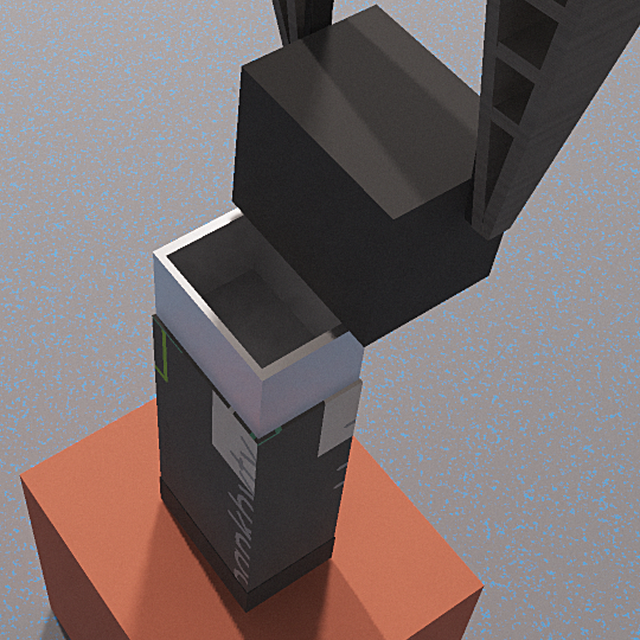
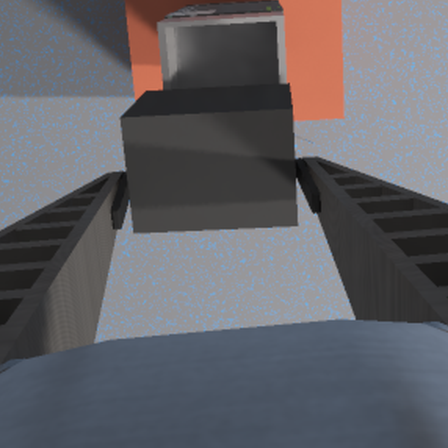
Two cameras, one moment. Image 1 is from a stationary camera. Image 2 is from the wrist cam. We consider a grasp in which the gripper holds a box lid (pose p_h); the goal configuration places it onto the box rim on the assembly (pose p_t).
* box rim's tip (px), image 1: (259, 284)
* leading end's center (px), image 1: (357, 238)
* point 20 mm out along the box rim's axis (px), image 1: (263, 208)
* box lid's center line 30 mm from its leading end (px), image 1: (381, 118)
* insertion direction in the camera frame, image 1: [0.01, 0.60, 0.80]
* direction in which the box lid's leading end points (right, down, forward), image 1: [-0.02, 0.60, 0.80]
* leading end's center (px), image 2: (221, 137)
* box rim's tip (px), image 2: (223, 62)
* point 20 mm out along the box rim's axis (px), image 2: (219, 72)
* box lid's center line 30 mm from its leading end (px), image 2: (211, 169)
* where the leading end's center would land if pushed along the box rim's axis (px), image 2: (221, 136)
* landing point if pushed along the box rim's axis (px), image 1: (357, 241)
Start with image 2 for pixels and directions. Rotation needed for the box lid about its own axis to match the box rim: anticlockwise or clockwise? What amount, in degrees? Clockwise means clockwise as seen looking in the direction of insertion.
0°
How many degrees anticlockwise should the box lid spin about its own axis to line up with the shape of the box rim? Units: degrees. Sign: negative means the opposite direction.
0
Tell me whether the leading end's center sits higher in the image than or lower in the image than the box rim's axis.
lower
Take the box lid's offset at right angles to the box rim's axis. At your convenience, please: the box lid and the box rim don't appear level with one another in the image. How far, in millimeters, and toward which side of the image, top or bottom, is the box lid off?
Toward the bottom, 20.1 mm
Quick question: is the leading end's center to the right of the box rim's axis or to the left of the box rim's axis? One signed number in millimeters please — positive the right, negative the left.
-0.7
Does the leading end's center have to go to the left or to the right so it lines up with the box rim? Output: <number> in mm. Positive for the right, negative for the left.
0.7
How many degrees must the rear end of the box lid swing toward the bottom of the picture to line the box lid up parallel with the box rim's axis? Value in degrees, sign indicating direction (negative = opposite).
-1
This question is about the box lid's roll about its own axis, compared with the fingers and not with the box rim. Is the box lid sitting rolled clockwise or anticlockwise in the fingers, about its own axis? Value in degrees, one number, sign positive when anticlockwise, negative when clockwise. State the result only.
0
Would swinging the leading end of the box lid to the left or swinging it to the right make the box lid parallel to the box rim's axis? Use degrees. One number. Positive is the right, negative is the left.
-1
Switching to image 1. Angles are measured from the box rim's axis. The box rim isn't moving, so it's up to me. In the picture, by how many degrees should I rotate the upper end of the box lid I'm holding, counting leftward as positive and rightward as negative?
2°
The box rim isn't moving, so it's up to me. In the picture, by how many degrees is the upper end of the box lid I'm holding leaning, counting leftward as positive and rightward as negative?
-2°
